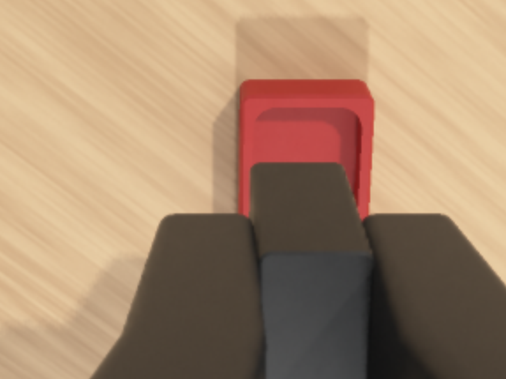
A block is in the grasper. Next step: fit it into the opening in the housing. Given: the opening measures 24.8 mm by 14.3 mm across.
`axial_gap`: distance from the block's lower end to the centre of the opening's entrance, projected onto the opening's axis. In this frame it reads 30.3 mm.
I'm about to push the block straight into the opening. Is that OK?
No. Shift the block 3 mm to the right and 5 mm away from the viewer. Then guide it straight in.
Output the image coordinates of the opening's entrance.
(305, 197)
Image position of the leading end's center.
(294, 250)
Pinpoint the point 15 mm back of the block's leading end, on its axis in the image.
(304, 306)
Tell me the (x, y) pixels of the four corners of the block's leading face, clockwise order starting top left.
(249, 161), (345, 161), (337, 335), (247, 335)
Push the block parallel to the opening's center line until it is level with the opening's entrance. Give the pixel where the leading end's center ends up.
(279, 166)
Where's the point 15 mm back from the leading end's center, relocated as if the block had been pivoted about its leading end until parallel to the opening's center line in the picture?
(304, 306)
